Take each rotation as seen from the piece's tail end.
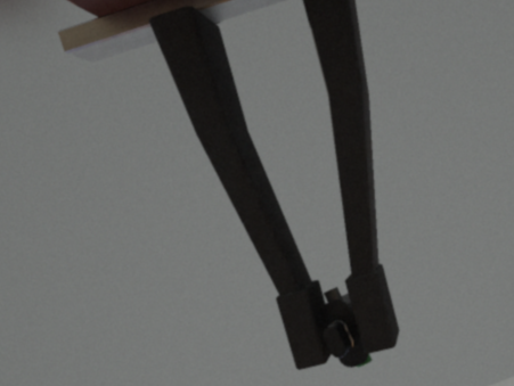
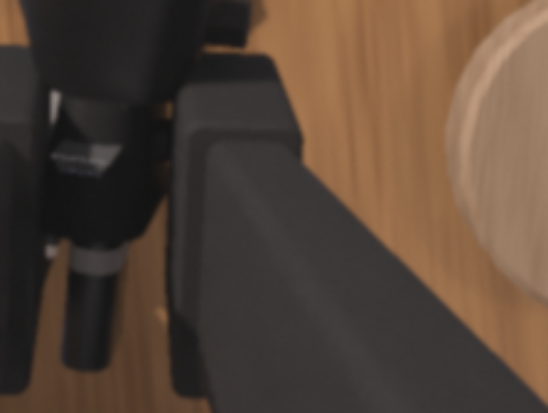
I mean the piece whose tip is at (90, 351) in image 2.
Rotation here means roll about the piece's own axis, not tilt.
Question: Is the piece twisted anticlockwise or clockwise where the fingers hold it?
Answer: Clockwise

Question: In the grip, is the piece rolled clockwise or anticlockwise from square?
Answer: Clockwise
